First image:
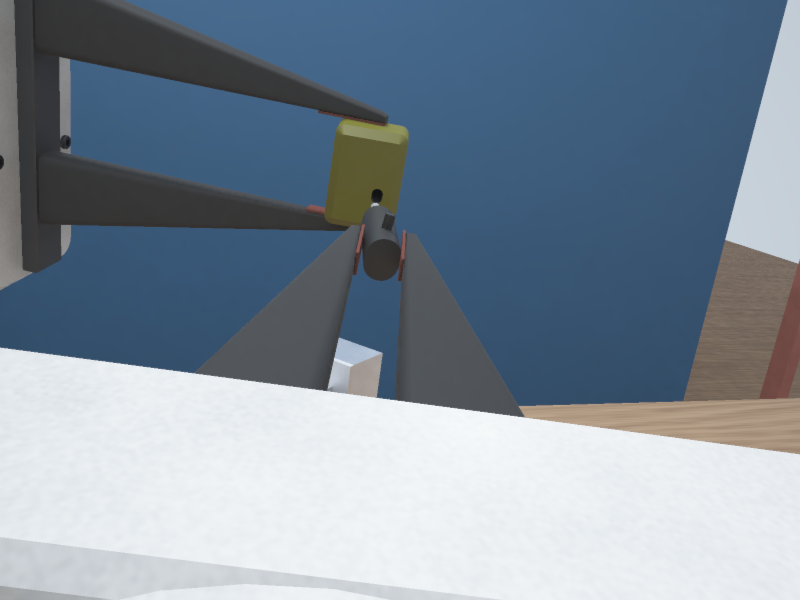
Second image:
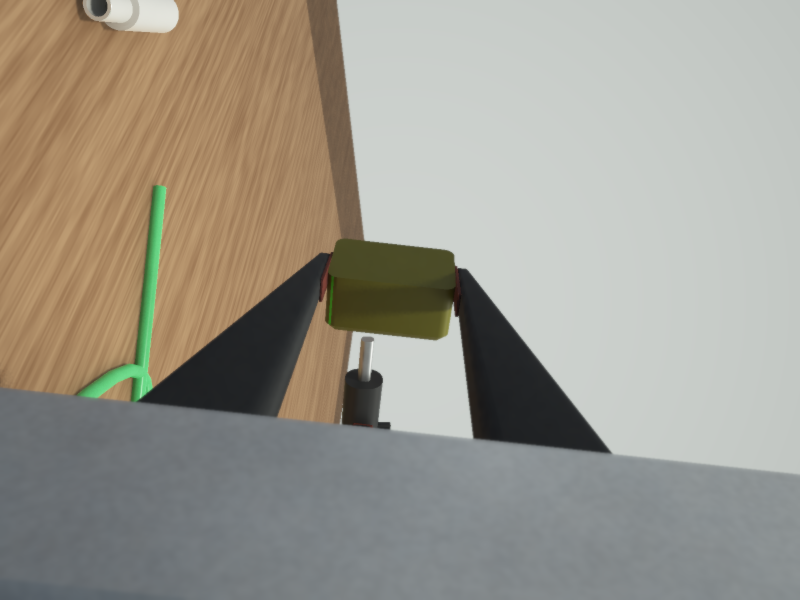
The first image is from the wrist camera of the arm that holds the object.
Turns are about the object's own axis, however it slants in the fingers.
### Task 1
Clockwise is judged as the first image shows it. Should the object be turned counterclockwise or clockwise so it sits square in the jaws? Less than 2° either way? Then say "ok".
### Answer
counterclockwise
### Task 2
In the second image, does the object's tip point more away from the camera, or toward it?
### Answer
toward
